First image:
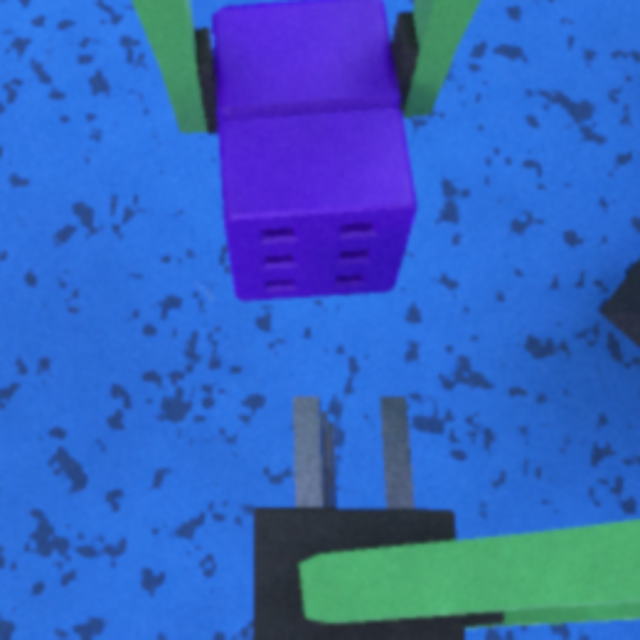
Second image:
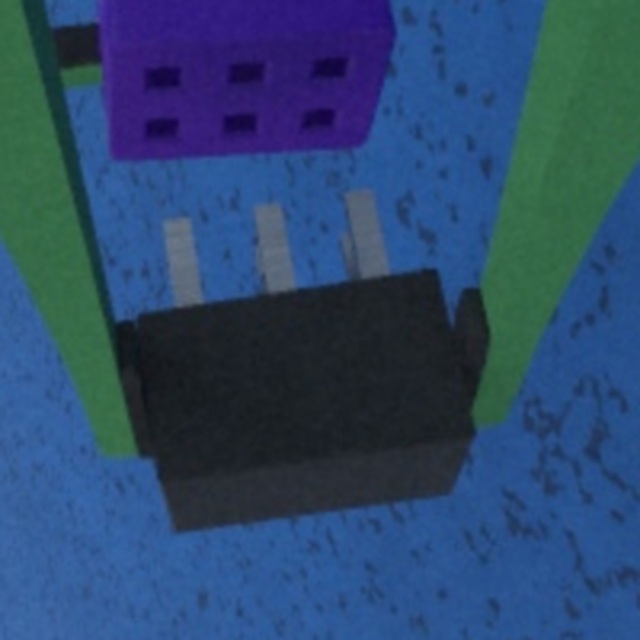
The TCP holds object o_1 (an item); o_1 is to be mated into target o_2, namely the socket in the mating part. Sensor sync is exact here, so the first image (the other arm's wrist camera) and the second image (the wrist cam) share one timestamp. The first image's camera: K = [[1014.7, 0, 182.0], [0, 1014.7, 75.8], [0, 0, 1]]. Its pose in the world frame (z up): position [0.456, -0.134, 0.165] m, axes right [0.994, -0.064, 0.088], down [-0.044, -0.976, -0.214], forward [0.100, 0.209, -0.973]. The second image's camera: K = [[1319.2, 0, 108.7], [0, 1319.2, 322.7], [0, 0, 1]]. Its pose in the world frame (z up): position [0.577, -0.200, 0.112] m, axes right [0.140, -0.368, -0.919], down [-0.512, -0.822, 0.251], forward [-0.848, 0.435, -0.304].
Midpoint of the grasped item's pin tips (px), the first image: (354, 412)
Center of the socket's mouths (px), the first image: (317, 259)
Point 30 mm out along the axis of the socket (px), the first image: (350, 564)
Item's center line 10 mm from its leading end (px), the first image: (360, 520)
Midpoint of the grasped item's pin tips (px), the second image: (267, 231)
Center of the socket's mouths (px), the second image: (245, 101)
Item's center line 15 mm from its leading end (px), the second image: (295, 383)
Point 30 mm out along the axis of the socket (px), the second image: (283, 377)
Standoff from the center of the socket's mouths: 16.2 mm
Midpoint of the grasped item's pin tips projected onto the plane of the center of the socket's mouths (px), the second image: (247, 88)
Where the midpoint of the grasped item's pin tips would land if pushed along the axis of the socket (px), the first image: (336, 258)
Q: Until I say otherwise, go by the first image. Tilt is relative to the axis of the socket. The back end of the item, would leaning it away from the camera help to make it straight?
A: No
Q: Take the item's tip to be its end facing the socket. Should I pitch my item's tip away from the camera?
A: Yes.
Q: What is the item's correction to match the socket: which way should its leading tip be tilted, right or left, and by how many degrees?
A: Left, 4 degrees
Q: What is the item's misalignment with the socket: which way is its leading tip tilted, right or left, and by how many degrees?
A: Right, 4 degrees
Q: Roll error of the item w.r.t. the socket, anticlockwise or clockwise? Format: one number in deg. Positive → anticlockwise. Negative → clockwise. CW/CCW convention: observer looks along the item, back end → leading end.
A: 7
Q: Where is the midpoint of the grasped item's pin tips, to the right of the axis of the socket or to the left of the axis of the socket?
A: Right
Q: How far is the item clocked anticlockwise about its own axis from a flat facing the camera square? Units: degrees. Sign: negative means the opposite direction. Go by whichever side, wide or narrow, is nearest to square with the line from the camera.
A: 3
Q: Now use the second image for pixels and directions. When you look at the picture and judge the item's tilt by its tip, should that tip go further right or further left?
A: The tip should go further right.
